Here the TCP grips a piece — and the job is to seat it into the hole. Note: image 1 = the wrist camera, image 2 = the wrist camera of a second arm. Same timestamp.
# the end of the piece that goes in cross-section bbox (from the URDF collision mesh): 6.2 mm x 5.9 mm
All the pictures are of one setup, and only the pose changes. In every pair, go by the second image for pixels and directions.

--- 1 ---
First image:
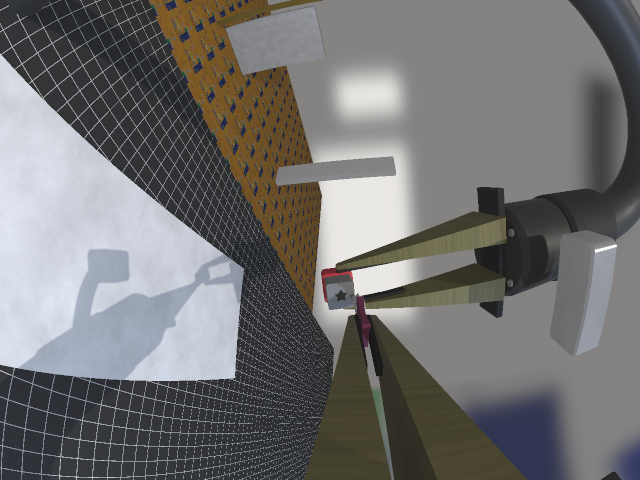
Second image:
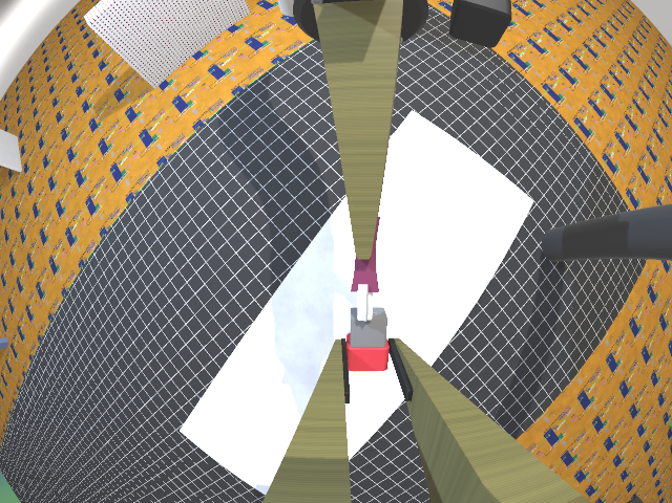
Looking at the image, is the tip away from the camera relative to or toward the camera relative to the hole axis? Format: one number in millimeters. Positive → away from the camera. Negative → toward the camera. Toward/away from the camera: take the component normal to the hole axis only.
-8.8

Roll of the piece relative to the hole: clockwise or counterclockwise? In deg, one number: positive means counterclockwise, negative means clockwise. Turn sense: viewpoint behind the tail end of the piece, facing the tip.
-9
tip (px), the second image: [364, 319]
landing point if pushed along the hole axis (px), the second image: [364, 320]
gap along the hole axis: 0.4 mm

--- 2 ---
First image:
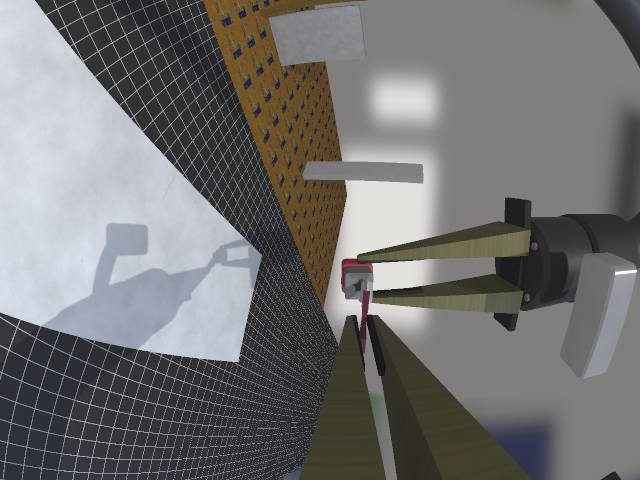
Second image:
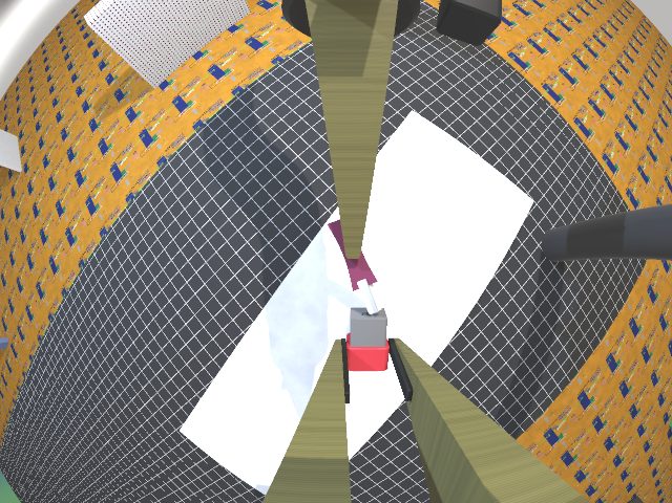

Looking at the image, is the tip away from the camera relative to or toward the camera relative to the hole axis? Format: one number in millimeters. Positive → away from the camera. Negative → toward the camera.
-3.8

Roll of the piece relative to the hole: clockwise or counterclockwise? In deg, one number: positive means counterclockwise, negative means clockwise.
0
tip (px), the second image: [375, 311]
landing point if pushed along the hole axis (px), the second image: [374, 316]
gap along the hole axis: 2.0 mm

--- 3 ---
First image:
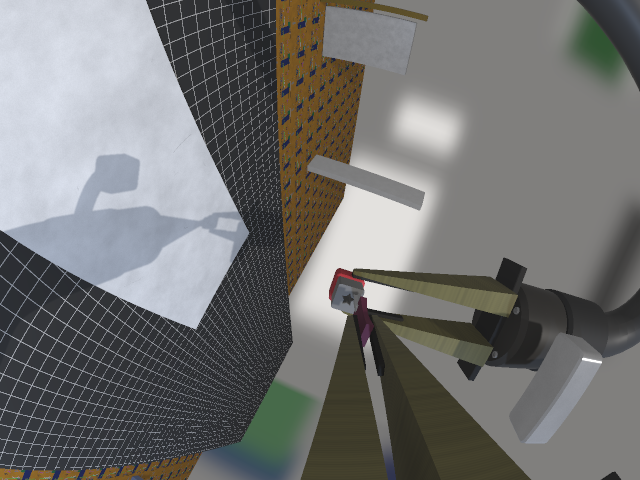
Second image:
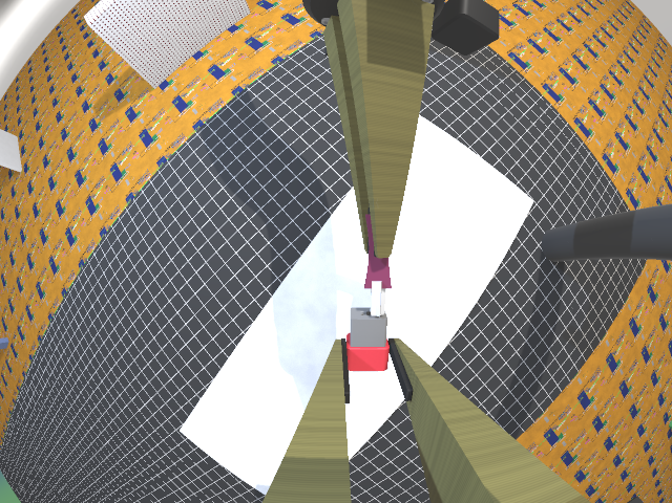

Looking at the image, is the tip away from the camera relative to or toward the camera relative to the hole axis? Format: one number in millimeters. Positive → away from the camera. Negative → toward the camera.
-4.4

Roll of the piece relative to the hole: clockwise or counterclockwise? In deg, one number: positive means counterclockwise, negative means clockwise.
0
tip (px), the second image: [376, 314]
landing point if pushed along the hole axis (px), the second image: [376, 317]
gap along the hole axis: 1.1 mm

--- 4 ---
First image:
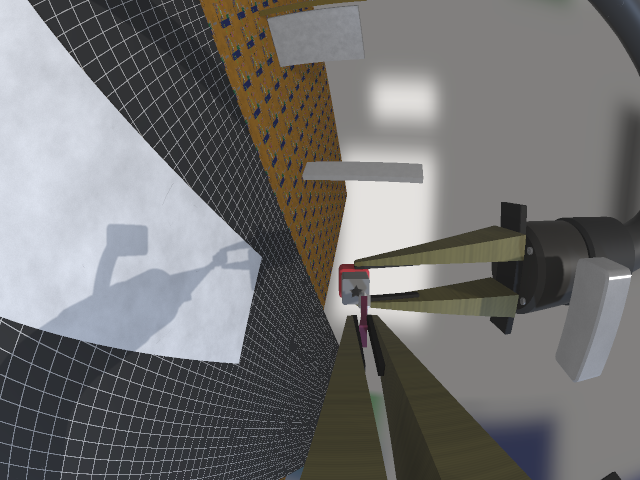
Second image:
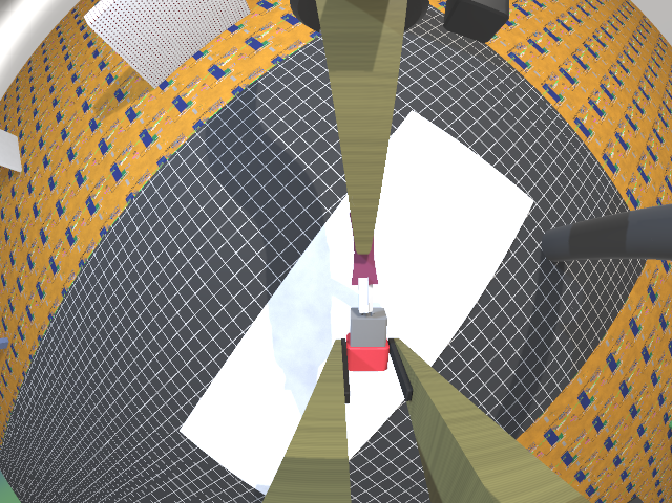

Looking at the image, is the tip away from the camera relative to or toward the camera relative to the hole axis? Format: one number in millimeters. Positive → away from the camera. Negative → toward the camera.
-4.7

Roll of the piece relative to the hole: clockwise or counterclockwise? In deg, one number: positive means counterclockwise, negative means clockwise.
3
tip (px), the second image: [365, 312]
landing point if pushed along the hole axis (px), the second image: [365, 317]
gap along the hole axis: 2.1 mm

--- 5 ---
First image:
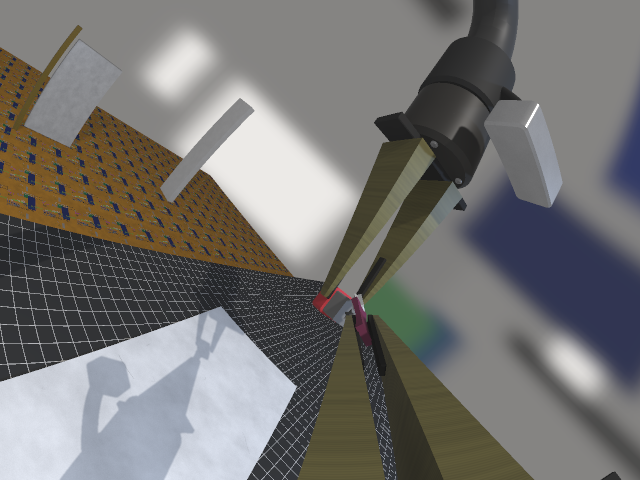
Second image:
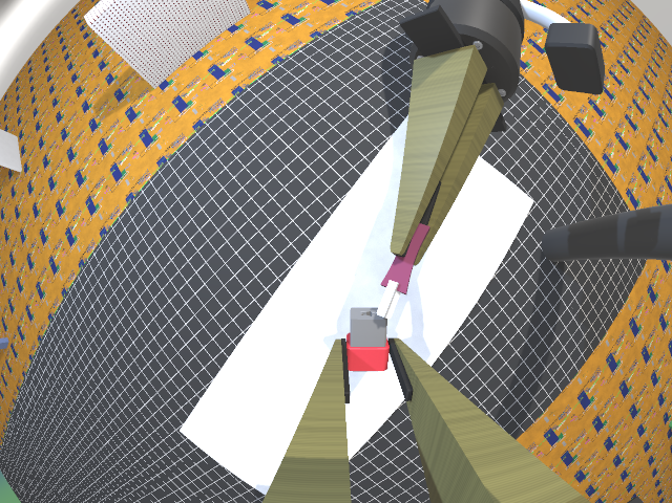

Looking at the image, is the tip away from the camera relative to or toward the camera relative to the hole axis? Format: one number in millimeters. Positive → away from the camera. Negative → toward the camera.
-9.8

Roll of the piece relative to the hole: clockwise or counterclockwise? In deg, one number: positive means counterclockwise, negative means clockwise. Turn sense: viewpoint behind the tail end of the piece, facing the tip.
-19
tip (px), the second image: [382, 316]
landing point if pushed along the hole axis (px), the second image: [382, 321]
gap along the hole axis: 2.2 mm

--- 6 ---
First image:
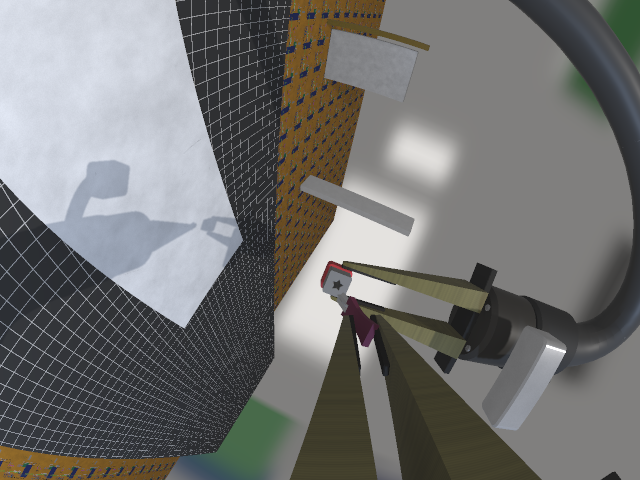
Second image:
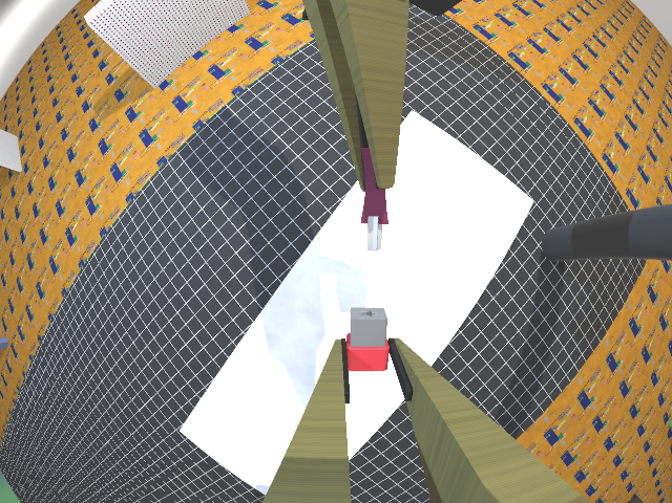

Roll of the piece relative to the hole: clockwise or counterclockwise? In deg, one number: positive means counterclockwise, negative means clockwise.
-1
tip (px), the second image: [373, 249]
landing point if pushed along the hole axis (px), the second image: [371, 313]
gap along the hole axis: 27.6 mm
